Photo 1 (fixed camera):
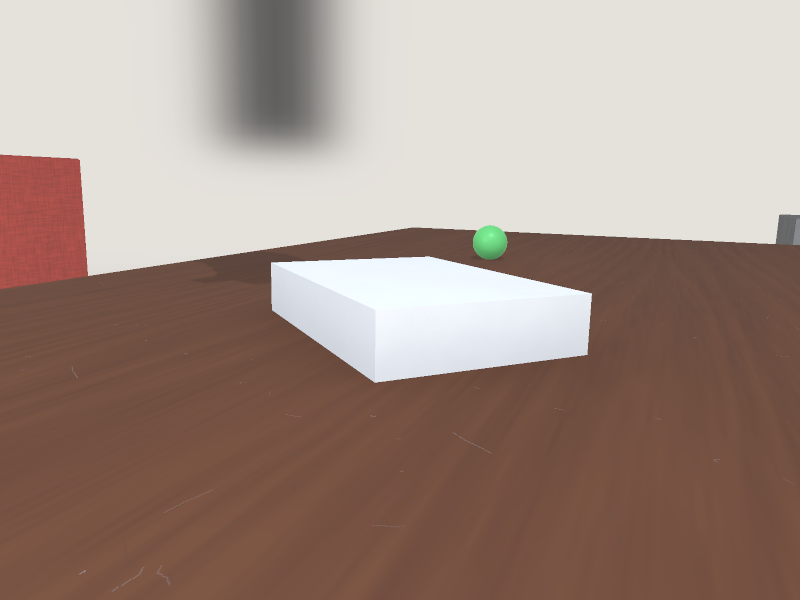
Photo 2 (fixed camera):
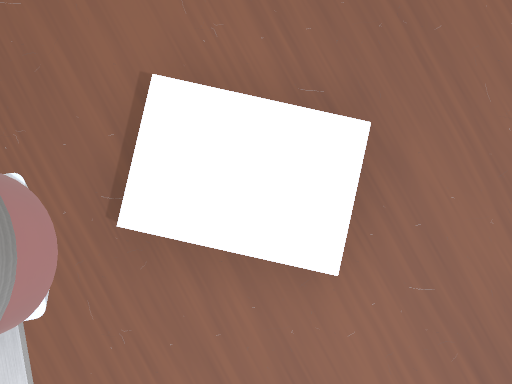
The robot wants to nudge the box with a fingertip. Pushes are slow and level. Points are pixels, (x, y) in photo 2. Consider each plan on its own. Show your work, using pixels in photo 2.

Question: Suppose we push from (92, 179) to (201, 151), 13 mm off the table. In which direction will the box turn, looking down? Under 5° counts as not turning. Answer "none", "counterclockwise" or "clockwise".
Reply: Center of mass: (244, 175)
Looking along the push, its line passes 24 mm left of the center of mass.
Pushing on the left turns it clockwise.
Answer: clockwise

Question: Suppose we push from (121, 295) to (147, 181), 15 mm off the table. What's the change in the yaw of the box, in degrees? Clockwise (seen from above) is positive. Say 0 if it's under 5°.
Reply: Center of mass: (244, 175)
Looking along the push, its line passes 63 mm left of the center of mass.
Pushing on the left turns it clockwise.
Answer: 22
